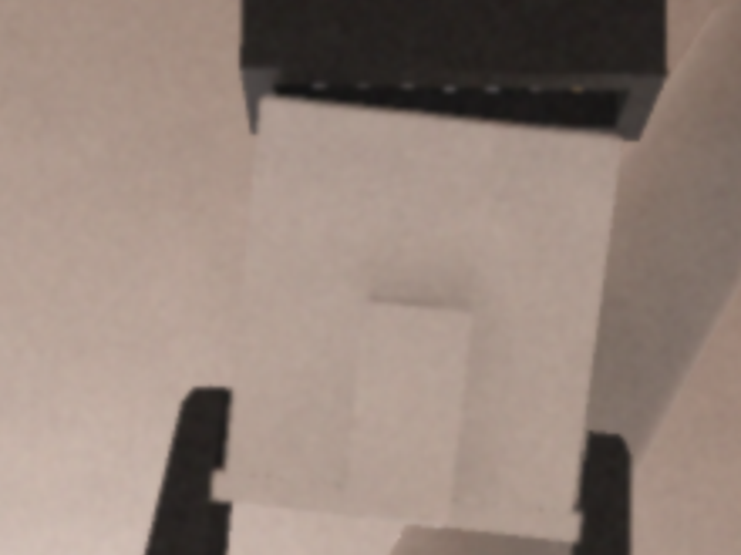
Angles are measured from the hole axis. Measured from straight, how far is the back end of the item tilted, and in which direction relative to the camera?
17°, away from the camera
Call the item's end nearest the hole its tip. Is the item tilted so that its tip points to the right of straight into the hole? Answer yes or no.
yes
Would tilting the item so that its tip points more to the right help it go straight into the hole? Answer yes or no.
no
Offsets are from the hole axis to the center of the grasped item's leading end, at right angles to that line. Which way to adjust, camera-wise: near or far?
Far.
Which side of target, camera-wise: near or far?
Near.
